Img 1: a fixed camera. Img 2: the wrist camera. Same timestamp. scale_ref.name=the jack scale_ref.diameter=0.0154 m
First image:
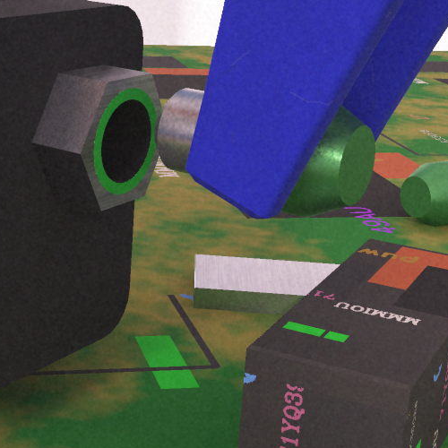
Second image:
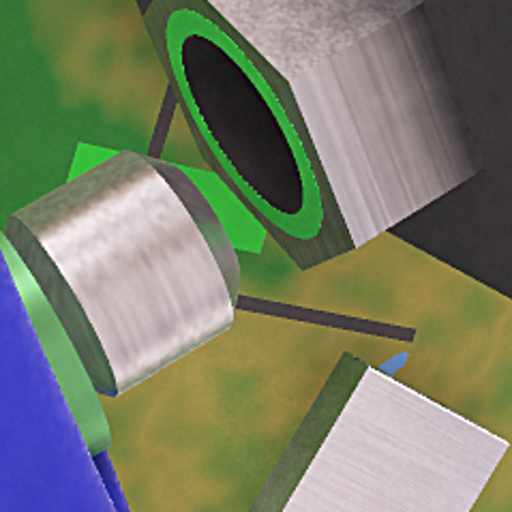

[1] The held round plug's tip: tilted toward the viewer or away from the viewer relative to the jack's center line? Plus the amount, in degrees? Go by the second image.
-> away, 1°
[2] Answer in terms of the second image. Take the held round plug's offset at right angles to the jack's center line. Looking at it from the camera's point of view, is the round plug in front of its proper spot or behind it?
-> front
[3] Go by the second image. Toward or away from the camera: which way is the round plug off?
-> Toward the camera
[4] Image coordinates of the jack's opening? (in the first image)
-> [126, 141]
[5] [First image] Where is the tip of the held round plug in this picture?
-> [171, 127]
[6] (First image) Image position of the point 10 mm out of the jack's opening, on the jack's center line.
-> [172, 151]
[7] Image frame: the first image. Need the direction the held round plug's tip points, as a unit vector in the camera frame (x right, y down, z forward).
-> [-0.79, -0.20, 0.58]
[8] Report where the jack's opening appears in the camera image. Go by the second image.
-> [240, 124]
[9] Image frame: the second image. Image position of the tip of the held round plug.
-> [199, 224]
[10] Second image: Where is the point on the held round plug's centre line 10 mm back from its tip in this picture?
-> [82, 293]
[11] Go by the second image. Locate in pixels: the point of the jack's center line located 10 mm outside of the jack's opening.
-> [128, 191]
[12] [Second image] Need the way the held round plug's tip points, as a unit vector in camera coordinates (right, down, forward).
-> [0.86, -0.48, 0.18]
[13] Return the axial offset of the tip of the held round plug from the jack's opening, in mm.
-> 7 mm
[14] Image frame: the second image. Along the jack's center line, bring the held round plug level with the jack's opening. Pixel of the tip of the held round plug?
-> [279, 176]
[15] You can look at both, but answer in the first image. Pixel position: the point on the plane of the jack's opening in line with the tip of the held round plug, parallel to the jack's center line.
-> [139, 120]
